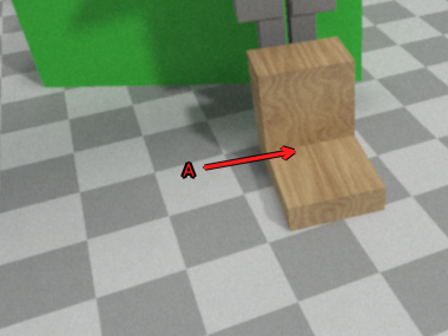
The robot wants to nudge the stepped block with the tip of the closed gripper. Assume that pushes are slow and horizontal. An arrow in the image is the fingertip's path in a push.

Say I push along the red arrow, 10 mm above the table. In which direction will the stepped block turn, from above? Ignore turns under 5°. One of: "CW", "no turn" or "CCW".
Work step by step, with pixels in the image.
The push goes from (205, 167) to (293, 151).
In the image, it goes mostly right.
The center of mass is at (308, 126). Projected to the push's height, it's at (310, 148).
The push's line passes through the center of mass.
Pushing right, through the center of mass, slides it with almost no turn.
Answer: no turn
